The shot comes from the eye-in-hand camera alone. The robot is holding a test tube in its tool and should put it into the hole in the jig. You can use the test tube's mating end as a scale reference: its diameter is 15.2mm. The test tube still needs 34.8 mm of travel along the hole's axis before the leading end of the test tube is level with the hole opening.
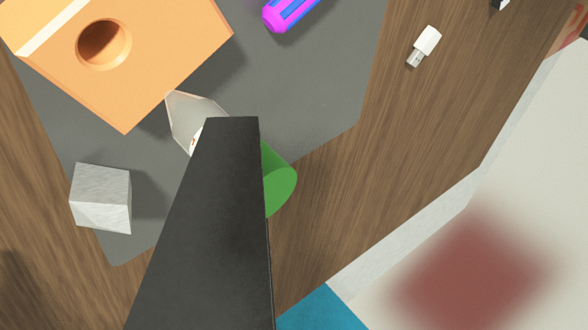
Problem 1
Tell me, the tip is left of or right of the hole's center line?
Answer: right
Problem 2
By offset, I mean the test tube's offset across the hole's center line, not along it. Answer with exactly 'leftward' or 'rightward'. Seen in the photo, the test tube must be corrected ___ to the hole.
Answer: leftward
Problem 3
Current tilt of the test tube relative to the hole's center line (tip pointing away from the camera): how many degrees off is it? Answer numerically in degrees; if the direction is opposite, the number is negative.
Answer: 0.0
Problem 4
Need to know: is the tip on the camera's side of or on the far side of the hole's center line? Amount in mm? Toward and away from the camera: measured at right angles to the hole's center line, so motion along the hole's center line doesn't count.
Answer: 0.0 mm
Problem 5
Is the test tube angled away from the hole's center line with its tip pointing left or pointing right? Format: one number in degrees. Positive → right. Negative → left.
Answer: 0.0
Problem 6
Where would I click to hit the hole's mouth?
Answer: (104, 45)
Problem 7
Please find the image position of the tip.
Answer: (170, 94)
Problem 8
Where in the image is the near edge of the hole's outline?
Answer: (88, 29)
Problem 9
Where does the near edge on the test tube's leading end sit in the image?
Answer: (166, 91)
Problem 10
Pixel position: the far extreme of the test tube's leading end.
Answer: (173, 98)
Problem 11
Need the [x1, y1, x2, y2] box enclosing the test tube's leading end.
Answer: [164, 89, 175, 100]
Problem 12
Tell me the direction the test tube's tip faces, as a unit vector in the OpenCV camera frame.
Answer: [-0.64, -0.61, 0.46]
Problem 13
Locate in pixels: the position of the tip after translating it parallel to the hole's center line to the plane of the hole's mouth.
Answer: (114, 37)
